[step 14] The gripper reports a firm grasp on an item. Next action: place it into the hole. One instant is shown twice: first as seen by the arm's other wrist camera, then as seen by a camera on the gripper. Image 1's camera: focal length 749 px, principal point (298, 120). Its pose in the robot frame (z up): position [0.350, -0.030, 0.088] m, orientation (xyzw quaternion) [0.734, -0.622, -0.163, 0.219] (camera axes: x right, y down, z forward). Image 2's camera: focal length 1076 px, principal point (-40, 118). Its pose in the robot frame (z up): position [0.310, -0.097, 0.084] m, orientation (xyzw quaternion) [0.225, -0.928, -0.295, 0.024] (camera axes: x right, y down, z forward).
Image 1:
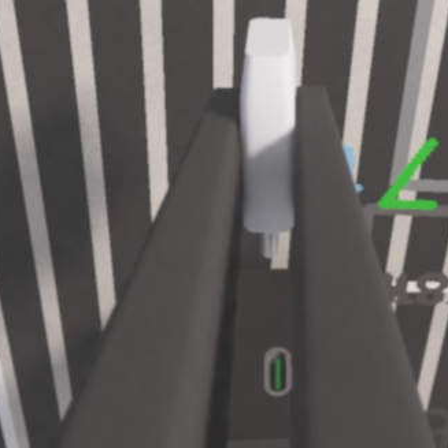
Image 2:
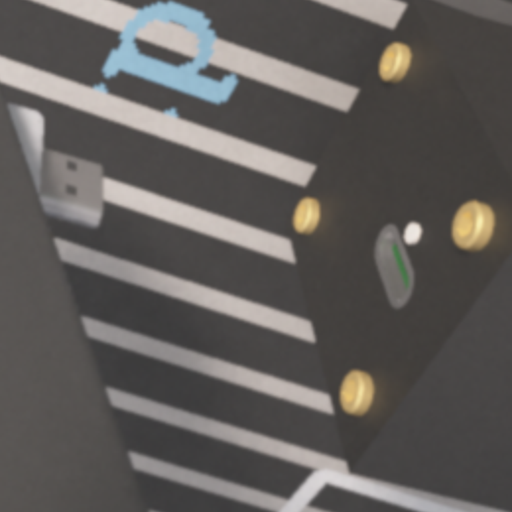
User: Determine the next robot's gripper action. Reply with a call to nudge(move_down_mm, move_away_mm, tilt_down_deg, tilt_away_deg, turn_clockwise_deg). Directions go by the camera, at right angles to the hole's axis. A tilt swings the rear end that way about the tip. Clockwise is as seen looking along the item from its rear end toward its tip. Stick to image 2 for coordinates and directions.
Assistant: nudge(-0.7, 1.1, 2, 1, -2)
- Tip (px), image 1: (270, 240)
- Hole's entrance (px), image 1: (277, 371)
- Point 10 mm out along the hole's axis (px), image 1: (275, 330)
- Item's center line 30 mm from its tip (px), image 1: (268, 61)
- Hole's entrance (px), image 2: (393, 265)
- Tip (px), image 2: (99, 196)
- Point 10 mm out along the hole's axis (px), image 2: (299, 240)
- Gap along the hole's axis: 30.7 mm
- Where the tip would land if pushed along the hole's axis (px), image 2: (397, 273)
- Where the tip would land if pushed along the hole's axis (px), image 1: (278, 377)
